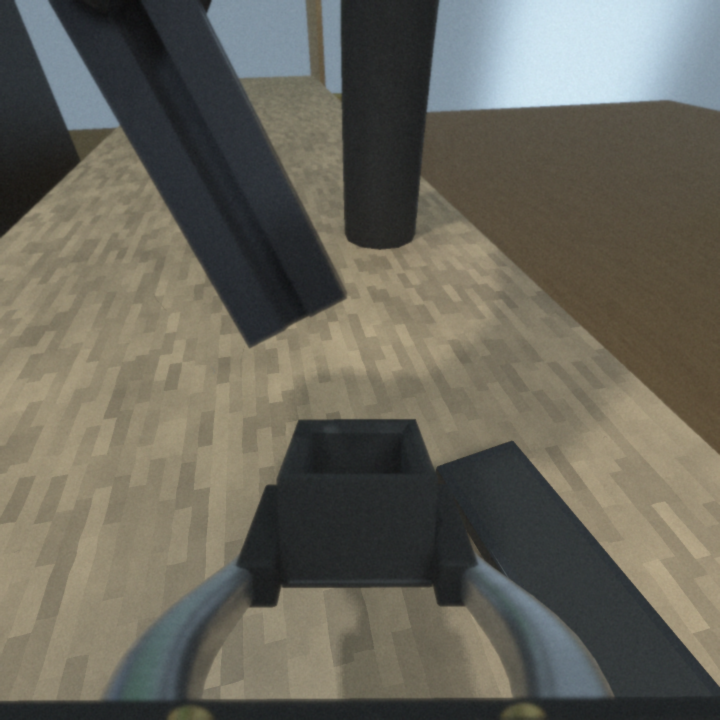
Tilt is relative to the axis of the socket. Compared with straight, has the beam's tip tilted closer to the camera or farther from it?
Closer to the camera.

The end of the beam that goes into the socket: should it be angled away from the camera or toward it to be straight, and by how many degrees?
Away from the camera, 2.1°

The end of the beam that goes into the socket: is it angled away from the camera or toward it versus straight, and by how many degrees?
Toward the camera, 2.1°

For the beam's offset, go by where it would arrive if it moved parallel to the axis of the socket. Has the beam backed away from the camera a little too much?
Yes

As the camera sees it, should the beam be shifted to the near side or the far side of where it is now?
the near side

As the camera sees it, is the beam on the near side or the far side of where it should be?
the far side

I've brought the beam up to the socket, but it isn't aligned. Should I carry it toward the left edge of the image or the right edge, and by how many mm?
The right edge, 10.8 mm

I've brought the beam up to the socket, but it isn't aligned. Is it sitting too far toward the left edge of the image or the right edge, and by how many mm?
The left edge, 10.8 mm

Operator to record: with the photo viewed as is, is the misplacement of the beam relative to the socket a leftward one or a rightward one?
Leftward

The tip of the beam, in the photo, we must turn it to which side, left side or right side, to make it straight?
left
